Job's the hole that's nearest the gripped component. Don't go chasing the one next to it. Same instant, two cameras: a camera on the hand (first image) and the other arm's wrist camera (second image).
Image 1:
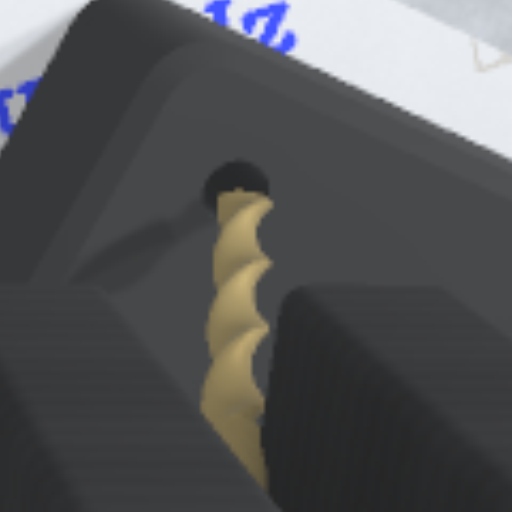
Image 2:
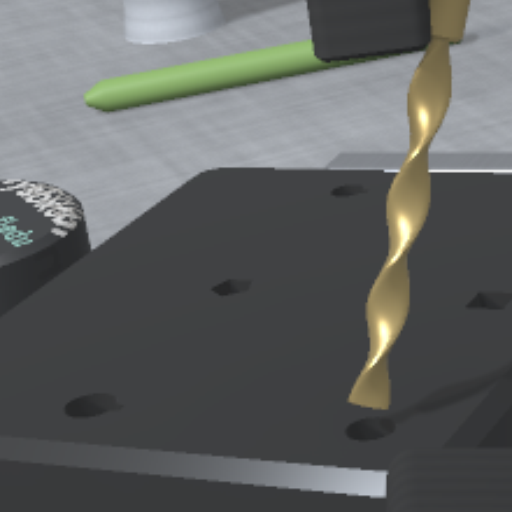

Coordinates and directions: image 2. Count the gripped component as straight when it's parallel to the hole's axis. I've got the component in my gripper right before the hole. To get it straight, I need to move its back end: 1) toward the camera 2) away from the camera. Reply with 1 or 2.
1

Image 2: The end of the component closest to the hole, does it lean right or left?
It leans left.

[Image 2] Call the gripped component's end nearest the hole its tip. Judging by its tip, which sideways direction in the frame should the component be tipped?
Right
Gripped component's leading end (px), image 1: [245, 201]
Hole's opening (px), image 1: [235, 192]
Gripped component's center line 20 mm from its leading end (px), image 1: [237, 337]
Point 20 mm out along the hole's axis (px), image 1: [341, 282]
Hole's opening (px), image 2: [370, 428]
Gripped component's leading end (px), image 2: [368, 404]
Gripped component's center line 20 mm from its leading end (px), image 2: [412, 182]
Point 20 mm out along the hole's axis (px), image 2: [340, 217]
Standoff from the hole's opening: 2.4 mm
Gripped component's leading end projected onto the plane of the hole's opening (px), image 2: [371, 428]
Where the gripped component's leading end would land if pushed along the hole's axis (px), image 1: [233, 192]

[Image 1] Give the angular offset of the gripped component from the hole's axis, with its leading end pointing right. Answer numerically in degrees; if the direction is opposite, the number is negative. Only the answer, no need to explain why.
+18
